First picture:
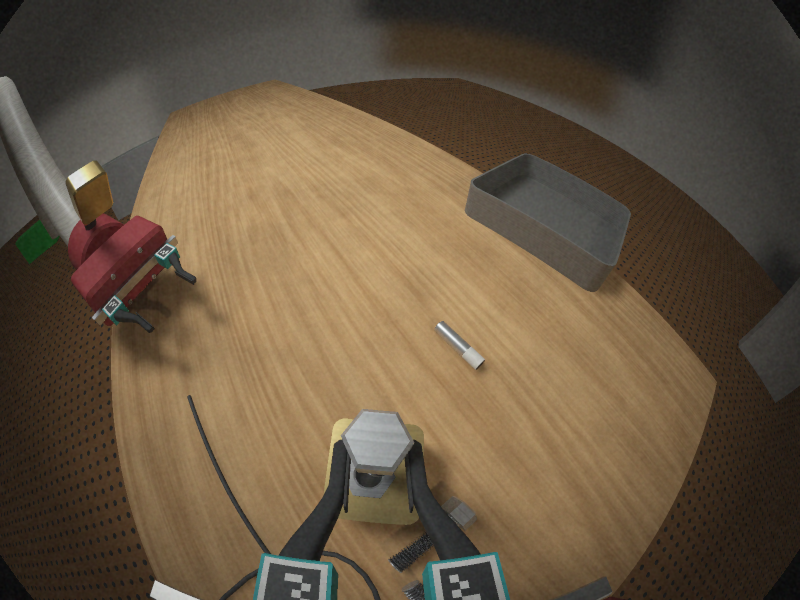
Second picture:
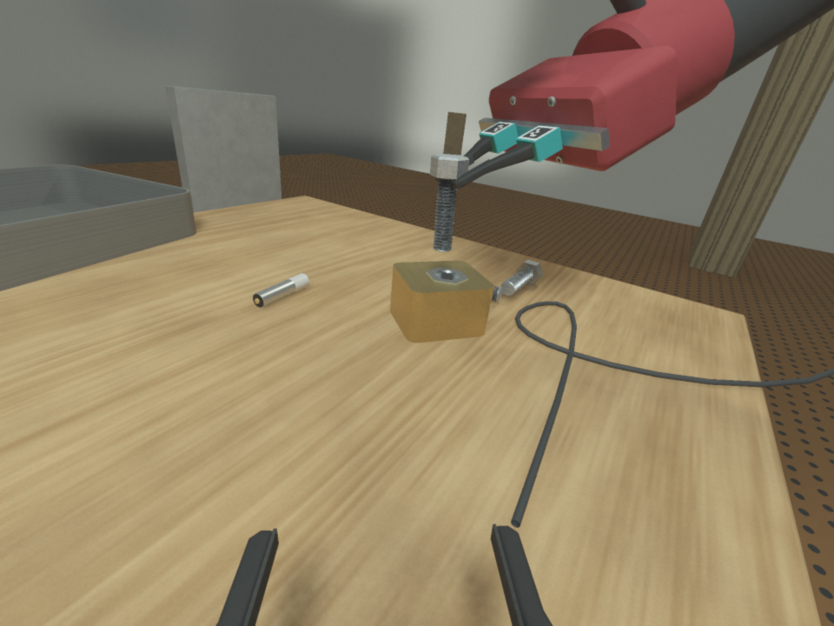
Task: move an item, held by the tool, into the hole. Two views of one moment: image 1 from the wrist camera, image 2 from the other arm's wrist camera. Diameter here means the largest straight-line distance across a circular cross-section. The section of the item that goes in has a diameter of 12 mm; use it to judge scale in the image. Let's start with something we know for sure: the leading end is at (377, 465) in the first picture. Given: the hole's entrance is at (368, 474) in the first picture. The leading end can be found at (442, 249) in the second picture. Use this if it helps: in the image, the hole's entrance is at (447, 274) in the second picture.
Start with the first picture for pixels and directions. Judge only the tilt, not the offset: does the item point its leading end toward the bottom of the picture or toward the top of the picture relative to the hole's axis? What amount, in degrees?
down, 2 degrees
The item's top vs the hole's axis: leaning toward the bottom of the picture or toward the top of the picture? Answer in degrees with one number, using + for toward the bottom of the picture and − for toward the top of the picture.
-2
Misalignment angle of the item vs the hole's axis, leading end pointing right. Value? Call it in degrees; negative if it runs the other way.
-1
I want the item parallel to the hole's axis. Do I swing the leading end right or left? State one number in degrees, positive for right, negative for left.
1
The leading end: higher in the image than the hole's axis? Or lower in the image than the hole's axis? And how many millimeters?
higher, 4 mm
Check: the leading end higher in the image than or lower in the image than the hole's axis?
higher
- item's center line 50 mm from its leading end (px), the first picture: (377, 441)
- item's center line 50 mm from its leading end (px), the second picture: (449, 163)
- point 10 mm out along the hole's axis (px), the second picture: (449, 260)
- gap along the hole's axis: 16 mm
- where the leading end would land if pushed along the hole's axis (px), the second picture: (439, 272)
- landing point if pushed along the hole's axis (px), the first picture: (378, 468)
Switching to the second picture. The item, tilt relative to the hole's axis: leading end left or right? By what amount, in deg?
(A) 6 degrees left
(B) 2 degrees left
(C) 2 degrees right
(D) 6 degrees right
C
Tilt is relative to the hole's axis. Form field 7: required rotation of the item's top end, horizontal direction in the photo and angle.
Right, 2°
